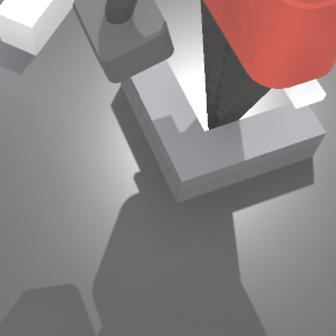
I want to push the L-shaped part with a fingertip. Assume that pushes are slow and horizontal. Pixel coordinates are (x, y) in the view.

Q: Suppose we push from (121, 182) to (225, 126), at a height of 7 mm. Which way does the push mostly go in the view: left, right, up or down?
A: right

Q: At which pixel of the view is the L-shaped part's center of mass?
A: (205, 131)

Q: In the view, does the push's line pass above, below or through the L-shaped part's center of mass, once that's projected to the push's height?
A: Through it

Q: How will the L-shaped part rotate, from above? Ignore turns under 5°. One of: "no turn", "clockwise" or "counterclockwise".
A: no turn
